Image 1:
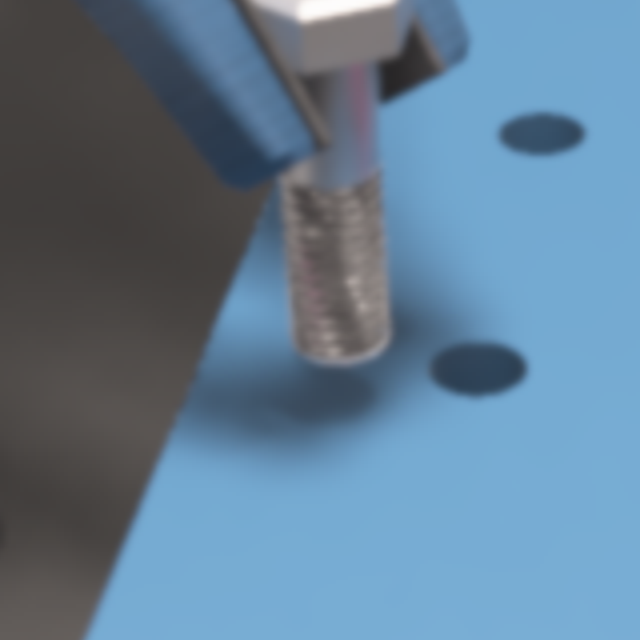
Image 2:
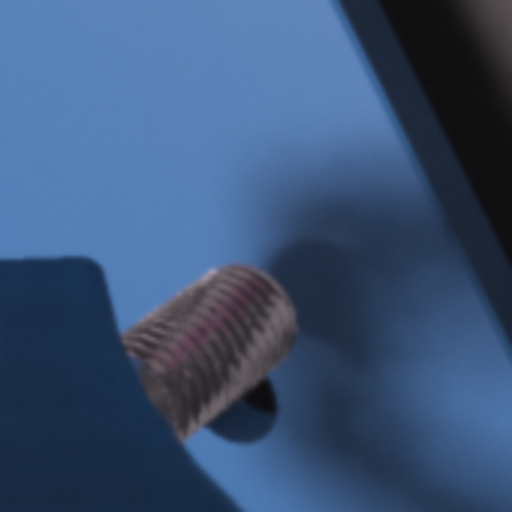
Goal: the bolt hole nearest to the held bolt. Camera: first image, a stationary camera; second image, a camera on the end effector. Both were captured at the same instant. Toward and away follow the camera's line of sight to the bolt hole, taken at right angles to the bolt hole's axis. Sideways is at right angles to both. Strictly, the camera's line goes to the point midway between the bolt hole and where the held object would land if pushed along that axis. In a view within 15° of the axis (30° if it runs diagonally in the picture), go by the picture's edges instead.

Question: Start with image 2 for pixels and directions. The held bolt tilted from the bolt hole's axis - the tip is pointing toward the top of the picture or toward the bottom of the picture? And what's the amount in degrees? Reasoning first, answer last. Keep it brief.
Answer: Tip at (249, 313)
10 mm back along its center line: (176, 369)
If it were straight, that would be at (177, 369)
The difference has a component of 1.1 px toward the top of the picture
At about 15.67 px/mm, that's 1.1 / 15.67 = 0.1 mm
Its rear end leans asin(0.1 / 10) = 1° that way, so its tip points toward the bottom of the picture
Answer: 1 degree down

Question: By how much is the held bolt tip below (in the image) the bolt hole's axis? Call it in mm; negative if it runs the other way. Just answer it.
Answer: -3.6

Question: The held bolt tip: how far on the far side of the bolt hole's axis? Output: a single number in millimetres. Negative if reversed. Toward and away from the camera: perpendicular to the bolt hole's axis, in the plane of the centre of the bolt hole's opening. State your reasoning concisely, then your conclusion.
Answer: Image 2: tip at (249, 313), bolt hole at (229, 394)
Image 1: tip at (340, 339), bolt hole at (478, 368)
Let g be the gap along the axis, d the offset away from image 2's camera, and s the offset downward in image 2
s ≈ -3.6 mm
In image 2 it looks -4.7 mm out along the axis: 0.63 g + 0.77 d + 0.02 s = -4.7
In image 1 it looks -10.9 mm across the axis (right is positive): 0.99 d - 0.13 s = -10.9
Solving: g = 6.7 mm, d = -11.5 mm
Answer: -11.5

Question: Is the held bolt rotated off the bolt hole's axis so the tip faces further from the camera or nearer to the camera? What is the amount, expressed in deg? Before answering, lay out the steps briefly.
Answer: Tip at (249, 313)
10 mm back along its center line: (176, 369)
If it were straight, that would be at (177, 369)
The difference has a component of 0.7 px further from the camera
At about 11.6 px/mm, that's 0.7 / 11.6 = 0.1 mm
Its rear end leans asin(0.1 / 10) = 1° that way, so its tip points nearer to the camera
Answer: 1 degree nearer
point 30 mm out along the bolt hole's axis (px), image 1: (469, 42)
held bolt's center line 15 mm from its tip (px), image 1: (331, 176)
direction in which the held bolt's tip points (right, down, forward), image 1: [0.04, 0.81, 0.58]
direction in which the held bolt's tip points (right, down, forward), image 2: [0.61, -0.23, 0.75]
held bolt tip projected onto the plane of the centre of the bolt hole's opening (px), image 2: (292, 280)
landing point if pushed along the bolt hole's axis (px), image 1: (344, 408)
